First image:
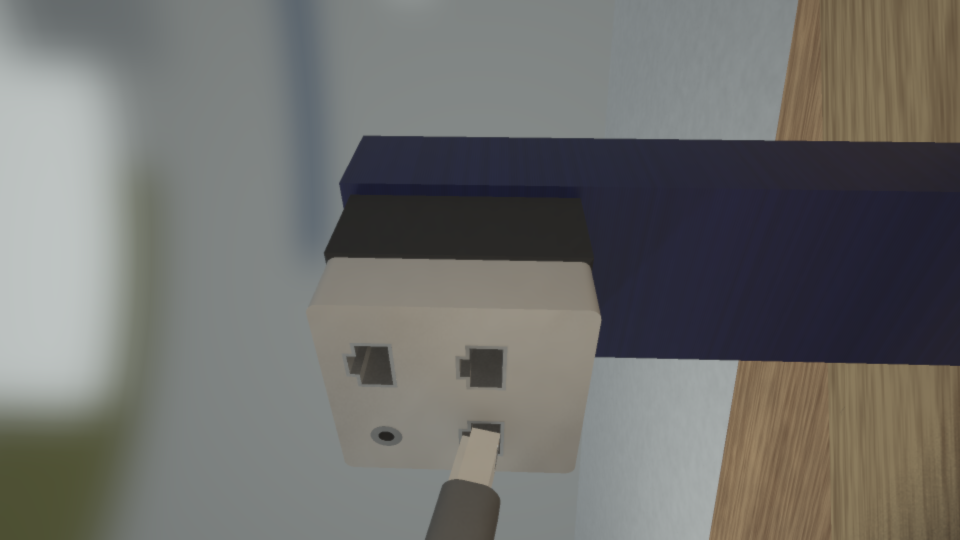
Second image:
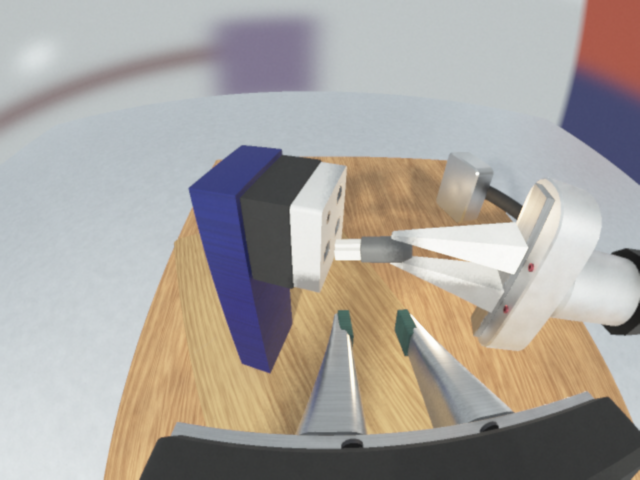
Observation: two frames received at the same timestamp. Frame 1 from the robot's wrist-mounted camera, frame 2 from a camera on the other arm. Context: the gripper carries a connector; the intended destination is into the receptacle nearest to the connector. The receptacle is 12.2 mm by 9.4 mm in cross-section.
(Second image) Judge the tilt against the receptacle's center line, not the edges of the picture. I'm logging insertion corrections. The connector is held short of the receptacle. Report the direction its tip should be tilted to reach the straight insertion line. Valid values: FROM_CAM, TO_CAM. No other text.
TO_CAM

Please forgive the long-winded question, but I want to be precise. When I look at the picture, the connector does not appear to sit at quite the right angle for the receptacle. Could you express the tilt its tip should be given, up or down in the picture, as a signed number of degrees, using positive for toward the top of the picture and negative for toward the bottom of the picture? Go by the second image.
+11.4°

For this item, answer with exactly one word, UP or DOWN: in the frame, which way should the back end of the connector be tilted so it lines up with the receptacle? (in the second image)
DOWN

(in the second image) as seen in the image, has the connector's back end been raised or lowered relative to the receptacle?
it's been raised.

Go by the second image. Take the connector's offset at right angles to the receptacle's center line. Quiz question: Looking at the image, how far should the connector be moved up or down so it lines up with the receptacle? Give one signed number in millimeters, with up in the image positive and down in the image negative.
-3 mm

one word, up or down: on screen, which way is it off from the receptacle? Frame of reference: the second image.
up

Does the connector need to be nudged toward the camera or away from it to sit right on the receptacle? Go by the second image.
Toward it

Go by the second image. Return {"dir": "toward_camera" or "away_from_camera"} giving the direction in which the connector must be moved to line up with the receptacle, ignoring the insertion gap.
{"dir": "toward_camera"}
